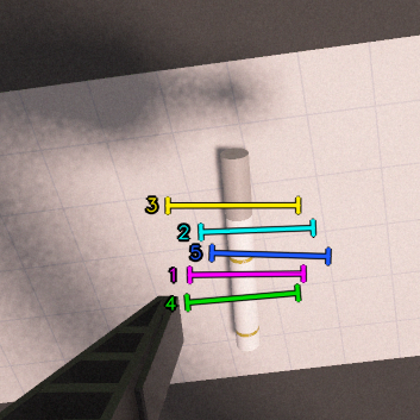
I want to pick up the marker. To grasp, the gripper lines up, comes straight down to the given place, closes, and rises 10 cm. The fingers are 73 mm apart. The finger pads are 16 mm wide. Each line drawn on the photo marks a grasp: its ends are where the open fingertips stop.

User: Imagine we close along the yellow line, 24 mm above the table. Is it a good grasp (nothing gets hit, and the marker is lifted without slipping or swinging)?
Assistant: No
